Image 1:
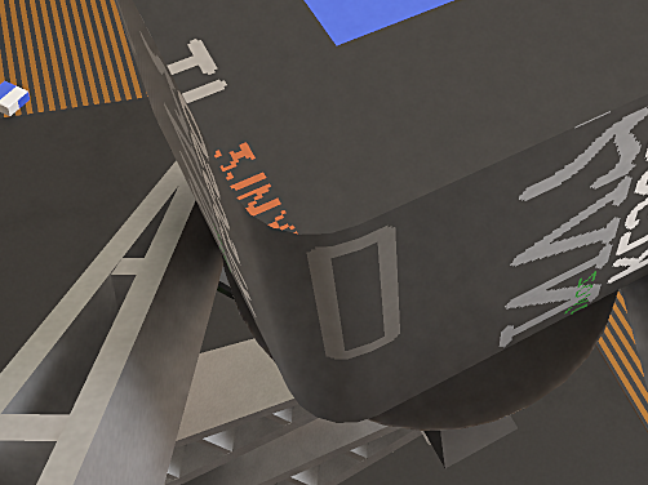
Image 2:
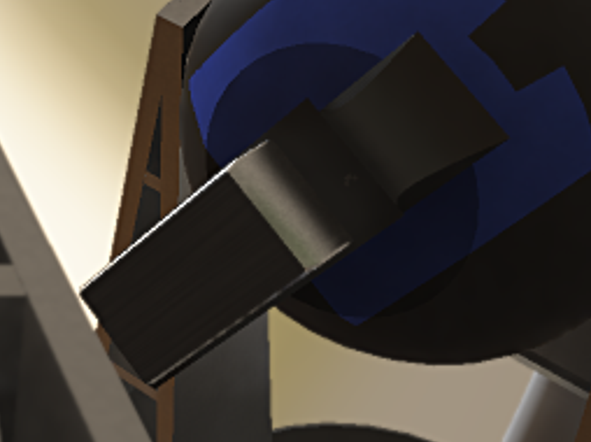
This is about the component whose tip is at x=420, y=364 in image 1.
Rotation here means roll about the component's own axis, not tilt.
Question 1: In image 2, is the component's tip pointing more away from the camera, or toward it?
Toward
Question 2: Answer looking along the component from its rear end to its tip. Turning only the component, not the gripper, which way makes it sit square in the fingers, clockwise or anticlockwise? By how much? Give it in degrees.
Clockwise, 29 deg
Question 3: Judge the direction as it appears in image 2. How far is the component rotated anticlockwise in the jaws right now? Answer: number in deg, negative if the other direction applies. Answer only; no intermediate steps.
-29
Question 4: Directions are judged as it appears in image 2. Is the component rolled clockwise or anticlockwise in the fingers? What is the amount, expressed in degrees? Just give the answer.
Clockwise, 29 deg
